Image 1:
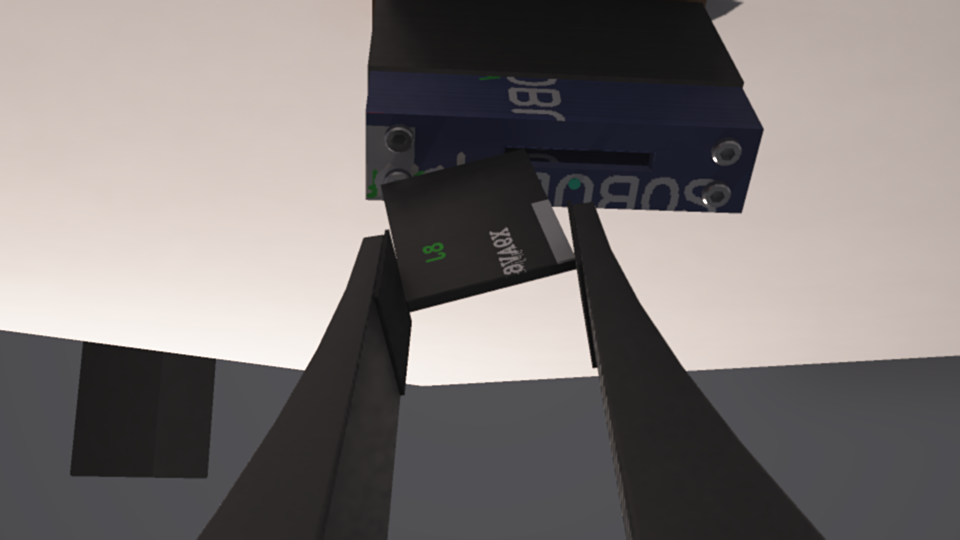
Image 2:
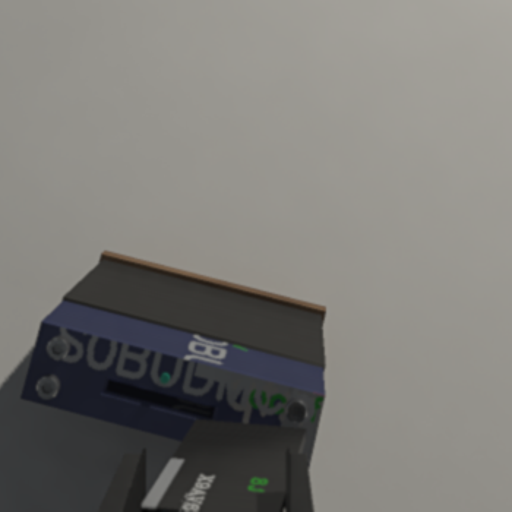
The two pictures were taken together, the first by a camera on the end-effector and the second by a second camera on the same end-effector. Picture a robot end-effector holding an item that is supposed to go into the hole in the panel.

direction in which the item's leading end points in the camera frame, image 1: [-0.19, -0.57, 0.80]
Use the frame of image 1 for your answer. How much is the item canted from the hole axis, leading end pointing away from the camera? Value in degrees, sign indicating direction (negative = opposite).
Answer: 1
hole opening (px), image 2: (159, 400)
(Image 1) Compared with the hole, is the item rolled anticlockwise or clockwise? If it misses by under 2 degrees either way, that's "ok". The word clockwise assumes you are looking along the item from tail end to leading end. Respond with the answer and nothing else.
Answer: anticlockwise
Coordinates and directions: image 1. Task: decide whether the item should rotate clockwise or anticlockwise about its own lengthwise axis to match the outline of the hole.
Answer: clockwise
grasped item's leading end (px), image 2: (250, 428)
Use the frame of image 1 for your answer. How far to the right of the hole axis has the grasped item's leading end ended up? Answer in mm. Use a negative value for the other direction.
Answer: -20.4
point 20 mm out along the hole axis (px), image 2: (139, 447)
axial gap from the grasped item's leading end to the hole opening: 3.9 mm
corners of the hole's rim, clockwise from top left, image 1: (505, 149), (651, 155), (648, 168), (504, 162)
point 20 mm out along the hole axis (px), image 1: (592, 227)
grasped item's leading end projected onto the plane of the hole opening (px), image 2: (251, 420)
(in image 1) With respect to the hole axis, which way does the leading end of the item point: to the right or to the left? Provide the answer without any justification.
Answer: left
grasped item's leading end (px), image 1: (453, 171)
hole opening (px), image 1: (577, 158)
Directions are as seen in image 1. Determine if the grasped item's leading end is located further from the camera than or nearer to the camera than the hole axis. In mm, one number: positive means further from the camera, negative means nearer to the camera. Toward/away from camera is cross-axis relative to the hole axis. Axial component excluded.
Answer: -2.9
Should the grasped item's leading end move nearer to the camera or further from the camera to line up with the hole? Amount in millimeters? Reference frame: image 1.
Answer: further, 2.9 mm
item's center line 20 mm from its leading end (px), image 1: (476, 238)
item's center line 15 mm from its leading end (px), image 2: (232, 466)
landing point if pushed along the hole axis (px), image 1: (453, 159)
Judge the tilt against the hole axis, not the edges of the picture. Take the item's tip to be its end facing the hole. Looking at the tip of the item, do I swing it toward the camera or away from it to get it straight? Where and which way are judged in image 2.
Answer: Away
